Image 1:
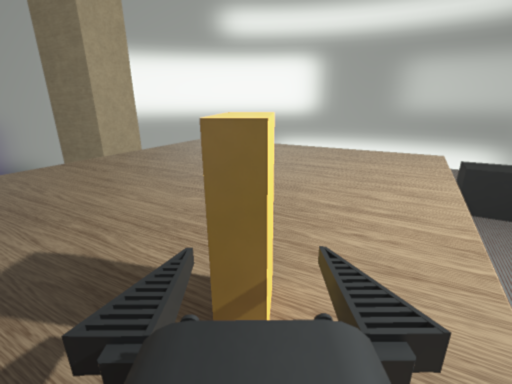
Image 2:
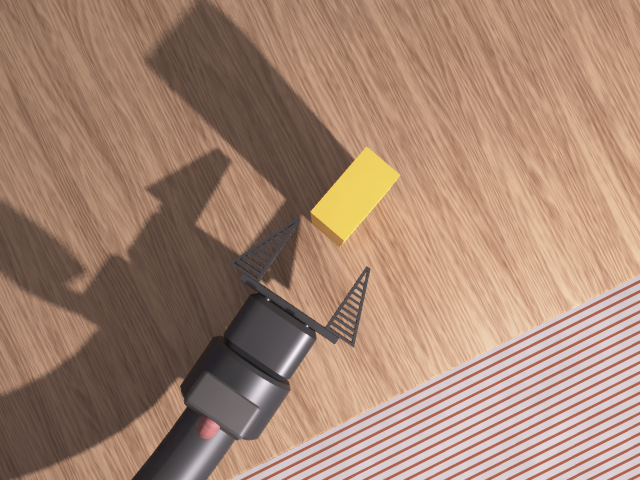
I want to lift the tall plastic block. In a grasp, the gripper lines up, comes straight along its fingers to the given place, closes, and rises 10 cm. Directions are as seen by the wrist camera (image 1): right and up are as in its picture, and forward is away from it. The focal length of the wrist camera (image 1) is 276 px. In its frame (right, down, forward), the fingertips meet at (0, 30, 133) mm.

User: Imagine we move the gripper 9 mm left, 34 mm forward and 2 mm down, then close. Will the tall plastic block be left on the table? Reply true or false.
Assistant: false

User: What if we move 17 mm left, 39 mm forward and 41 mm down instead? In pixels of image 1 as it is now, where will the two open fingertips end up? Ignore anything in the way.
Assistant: (180, 306) and (277, 305)

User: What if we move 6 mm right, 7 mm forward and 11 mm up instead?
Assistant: (208, 230) and (326, 229)

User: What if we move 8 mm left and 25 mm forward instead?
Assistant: (189, 245) and (293, 244)

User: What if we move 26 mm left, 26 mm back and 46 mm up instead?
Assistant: (112, 153) and (267, 152)

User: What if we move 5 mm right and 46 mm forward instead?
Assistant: (216, 239) and (309, 238)

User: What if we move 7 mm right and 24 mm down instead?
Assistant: (208, 305) and (333, 304)

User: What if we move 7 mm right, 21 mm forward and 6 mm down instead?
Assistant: (215, 257) and (323, 256)

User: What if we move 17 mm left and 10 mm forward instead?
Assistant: (164, 250) and (280, 250)
